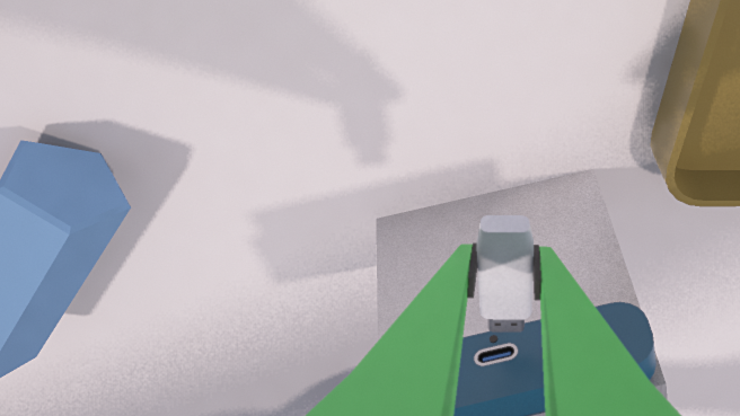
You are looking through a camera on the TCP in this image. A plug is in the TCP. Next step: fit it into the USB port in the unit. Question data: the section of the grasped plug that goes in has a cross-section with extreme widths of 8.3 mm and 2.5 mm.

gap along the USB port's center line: 7 mm
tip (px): [506, 328]
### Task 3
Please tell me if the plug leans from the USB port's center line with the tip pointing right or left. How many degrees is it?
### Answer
left, 9 deg
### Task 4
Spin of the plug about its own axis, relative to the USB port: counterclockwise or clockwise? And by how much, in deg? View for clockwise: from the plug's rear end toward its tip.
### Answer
clockwise, 10 deg
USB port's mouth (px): [496, 354]
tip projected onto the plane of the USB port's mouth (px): [511, 346]
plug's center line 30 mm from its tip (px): [505, 244]
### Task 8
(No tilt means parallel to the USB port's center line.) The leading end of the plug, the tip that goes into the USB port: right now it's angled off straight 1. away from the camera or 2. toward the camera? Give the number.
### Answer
1
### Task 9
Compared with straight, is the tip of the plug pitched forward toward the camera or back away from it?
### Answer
The tip is pitched back away from the camera.
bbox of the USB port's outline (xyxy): [477, 346, 514, 363]
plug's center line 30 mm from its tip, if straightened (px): [480, 240]
